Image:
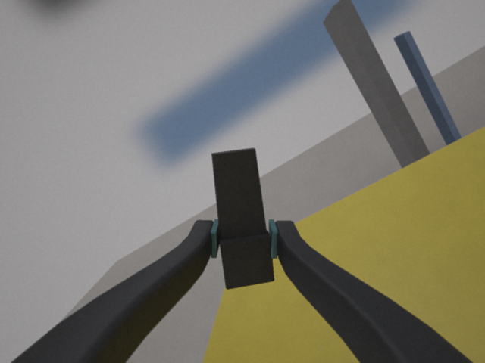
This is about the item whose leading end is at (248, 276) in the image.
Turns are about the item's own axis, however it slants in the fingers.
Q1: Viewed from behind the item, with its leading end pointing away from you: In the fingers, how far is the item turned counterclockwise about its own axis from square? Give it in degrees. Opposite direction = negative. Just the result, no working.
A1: 8
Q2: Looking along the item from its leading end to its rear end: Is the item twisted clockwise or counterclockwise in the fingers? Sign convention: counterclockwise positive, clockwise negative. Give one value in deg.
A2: -8
